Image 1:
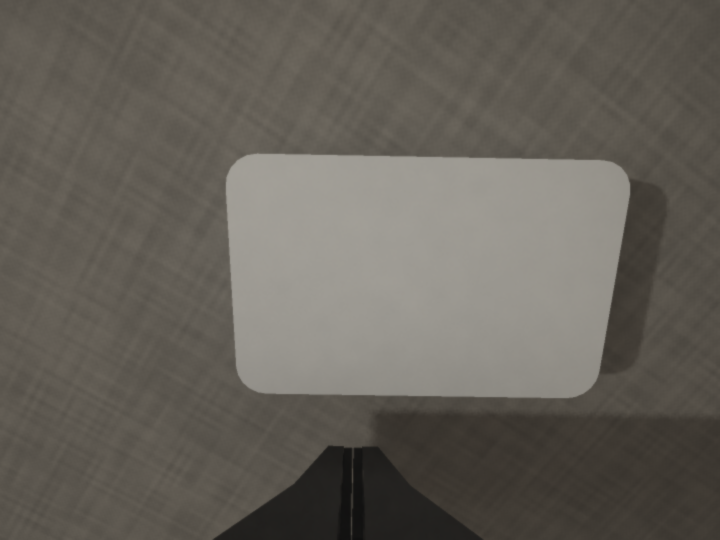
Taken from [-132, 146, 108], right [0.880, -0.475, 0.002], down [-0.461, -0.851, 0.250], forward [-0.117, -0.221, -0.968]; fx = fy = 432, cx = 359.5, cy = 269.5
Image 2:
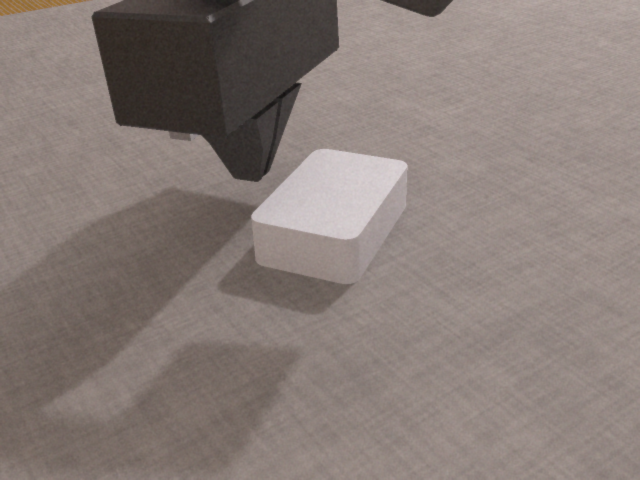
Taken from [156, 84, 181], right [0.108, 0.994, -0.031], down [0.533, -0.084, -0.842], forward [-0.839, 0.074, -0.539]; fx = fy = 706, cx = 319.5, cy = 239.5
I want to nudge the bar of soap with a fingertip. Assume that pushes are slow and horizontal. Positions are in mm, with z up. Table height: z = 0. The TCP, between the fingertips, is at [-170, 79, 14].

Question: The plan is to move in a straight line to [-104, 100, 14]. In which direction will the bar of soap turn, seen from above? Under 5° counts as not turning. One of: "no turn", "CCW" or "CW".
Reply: CCW

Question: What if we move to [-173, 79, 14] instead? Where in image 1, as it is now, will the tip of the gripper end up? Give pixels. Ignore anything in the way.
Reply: [340, 473]

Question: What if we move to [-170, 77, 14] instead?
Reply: [356, 474]
